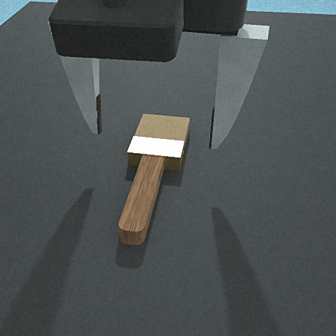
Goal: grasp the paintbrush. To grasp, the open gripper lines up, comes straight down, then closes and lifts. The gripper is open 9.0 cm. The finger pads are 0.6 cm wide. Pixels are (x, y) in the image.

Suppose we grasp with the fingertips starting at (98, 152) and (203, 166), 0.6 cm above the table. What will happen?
It's held firmly, and lifts cleanly.
